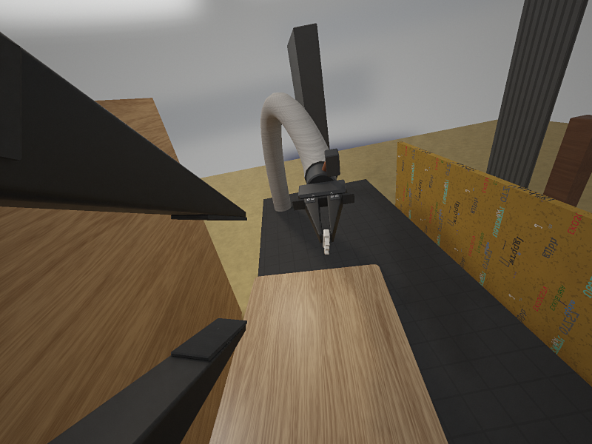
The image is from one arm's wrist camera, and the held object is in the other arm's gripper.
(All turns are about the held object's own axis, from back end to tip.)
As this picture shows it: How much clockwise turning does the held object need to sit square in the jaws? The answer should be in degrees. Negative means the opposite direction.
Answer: -10
